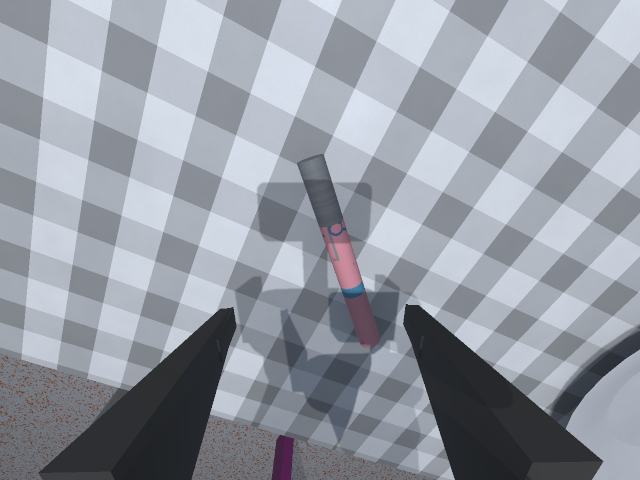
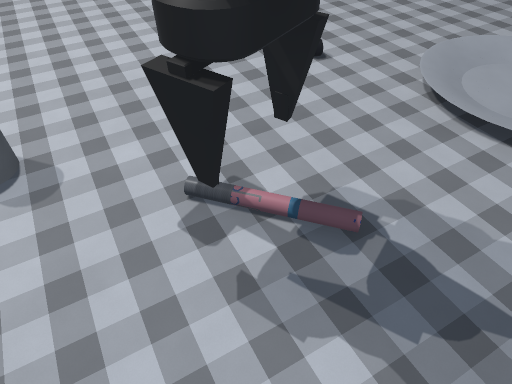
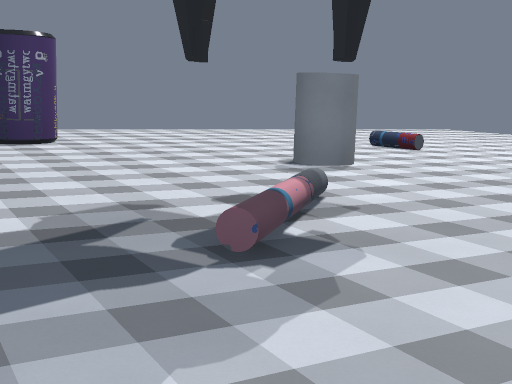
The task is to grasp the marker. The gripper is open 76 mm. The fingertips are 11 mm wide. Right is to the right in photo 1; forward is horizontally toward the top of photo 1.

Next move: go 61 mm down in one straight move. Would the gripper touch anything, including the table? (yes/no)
no
